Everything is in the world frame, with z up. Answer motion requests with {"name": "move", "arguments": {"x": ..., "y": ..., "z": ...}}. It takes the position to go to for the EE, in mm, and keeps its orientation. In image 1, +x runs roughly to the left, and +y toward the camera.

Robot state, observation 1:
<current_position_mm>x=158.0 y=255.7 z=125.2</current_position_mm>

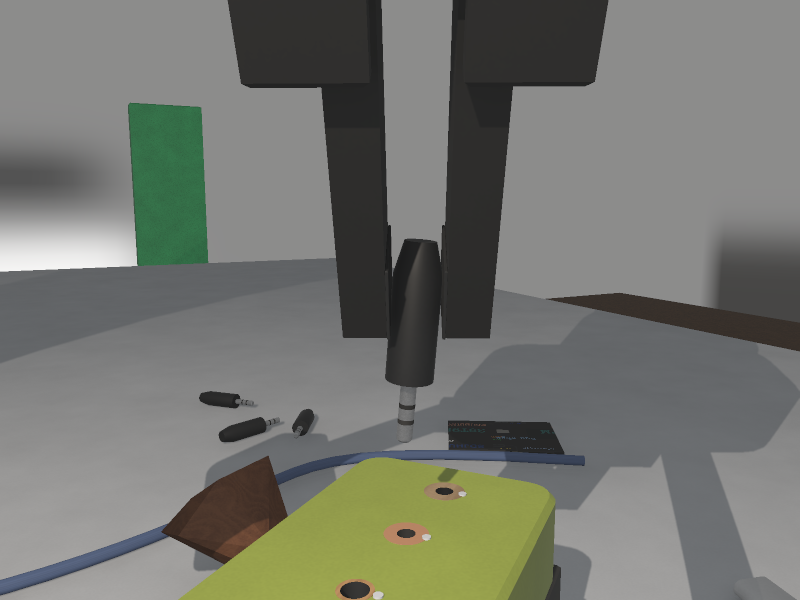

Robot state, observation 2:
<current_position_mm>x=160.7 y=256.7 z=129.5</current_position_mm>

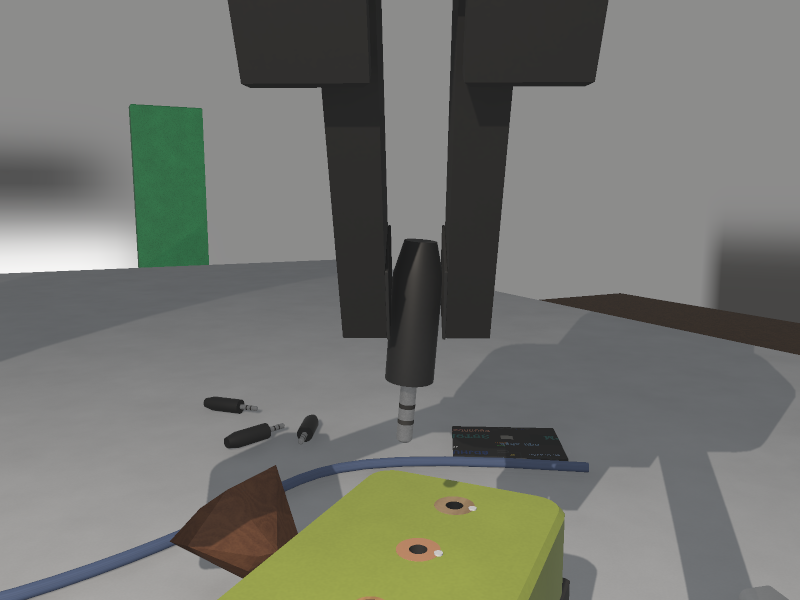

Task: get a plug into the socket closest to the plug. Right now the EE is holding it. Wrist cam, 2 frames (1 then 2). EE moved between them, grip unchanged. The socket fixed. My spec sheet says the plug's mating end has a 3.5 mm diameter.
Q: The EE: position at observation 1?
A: x=158.0 y=255.7 z=125.2
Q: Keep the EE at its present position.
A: {"name": "move", "arguments": {"x": 160.7, "y": 256.7, "z": 129.5}}
